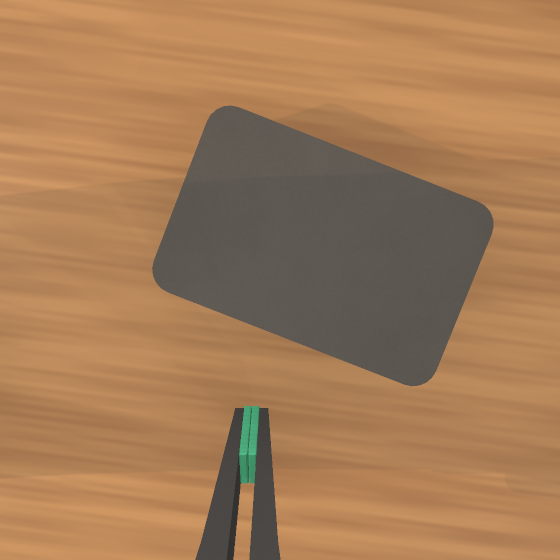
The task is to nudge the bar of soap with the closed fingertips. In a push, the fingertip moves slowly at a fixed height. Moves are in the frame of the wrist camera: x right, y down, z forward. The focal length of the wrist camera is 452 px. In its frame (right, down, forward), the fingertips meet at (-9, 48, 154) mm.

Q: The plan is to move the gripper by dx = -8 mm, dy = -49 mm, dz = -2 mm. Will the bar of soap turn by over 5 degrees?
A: Yes.
